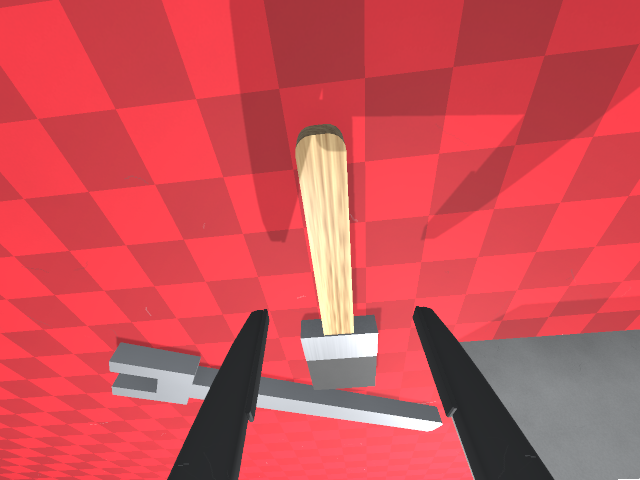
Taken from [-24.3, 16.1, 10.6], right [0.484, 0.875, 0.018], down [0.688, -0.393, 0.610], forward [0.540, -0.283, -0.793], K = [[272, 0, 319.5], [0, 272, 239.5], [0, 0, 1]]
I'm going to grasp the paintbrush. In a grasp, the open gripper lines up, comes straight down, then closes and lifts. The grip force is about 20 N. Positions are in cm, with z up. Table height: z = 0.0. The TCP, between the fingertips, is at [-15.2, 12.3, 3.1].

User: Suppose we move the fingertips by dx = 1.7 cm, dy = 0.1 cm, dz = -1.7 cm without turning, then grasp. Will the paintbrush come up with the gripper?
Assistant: No.
